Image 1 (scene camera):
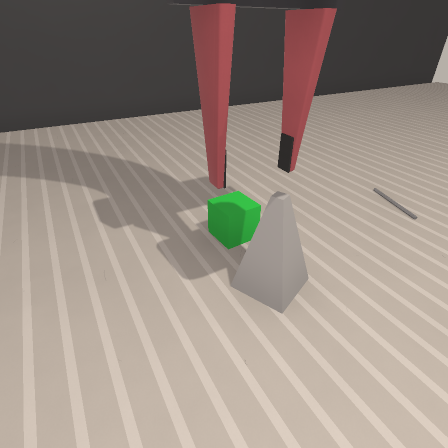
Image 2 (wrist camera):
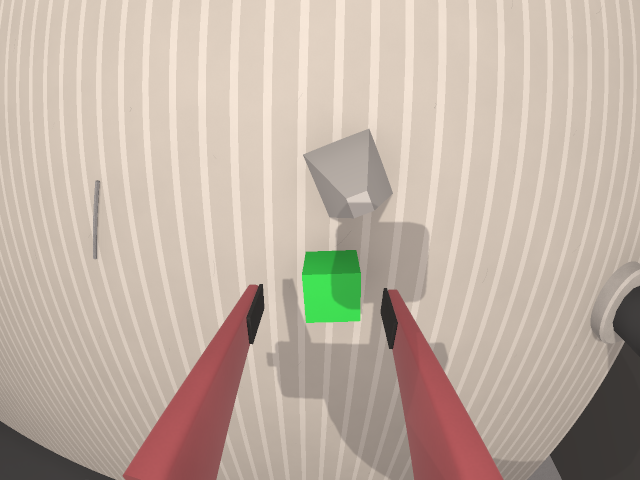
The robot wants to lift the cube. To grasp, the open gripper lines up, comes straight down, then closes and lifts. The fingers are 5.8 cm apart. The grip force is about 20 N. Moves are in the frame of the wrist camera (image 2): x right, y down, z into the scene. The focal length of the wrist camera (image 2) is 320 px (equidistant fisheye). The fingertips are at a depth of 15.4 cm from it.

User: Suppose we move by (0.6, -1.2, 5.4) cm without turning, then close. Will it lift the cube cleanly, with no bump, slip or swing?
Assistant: Yes
